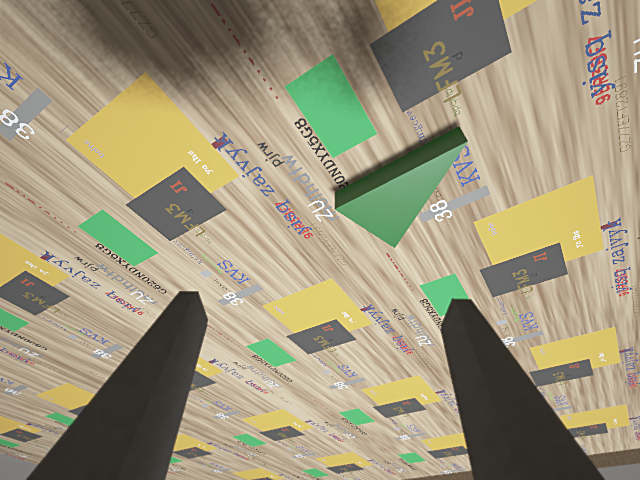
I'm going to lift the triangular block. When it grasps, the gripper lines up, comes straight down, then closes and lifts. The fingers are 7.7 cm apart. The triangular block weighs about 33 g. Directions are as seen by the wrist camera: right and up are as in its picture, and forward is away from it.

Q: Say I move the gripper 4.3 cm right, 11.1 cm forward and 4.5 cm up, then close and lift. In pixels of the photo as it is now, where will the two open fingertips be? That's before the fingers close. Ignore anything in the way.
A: (329, 201) and (452, 203)

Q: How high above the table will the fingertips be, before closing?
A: 1.0 cm

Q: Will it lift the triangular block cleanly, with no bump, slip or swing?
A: Yes.
